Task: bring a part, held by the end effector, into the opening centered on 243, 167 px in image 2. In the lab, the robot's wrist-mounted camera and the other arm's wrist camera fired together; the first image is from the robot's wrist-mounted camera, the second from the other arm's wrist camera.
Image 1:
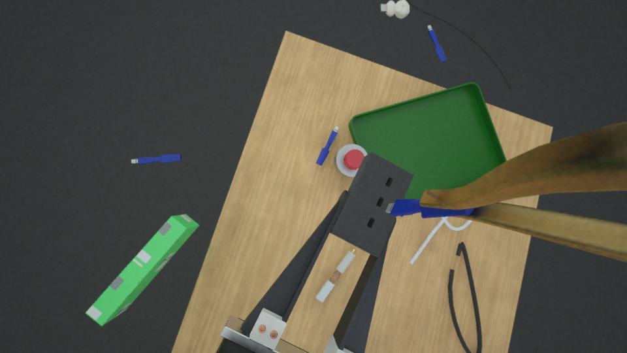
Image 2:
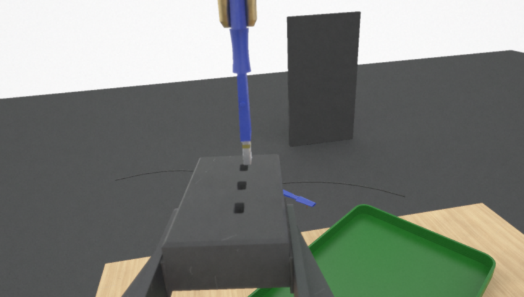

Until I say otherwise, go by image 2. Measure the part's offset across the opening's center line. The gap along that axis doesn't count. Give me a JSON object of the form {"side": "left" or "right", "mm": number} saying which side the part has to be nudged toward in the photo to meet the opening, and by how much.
{"side": "left", "mm": 2}

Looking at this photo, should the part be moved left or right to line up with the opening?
It should be moved left.

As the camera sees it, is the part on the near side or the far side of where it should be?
the near side

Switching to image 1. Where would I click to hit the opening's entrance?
(389, 182)

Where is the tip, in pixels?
(388, 208)

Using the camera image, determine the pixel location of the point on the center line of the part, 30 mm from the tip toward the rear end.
(413, 206)

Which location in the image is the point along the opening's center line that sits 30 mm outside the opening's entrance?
(411, 174)

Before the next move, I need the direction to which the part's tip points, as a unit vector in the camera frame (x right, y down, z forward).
[-0.14, 0.16, 0.98]

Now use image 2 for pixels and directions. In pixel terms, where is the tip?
(247, 161)

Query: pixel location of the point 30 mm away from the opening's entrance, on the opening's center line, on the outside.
(238, 92)

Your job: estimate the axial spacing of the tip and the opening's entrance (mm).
11 mm

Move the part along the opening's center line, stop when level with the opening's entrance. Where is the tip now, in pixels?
(249, 190)

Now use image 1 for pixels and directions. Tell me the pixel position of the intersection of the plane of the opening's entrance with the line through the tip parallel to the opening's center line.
(381, 209)

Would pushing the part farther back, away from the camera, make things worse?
No

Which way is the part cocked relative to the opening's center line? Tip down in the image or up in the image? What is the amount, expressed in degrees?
0°
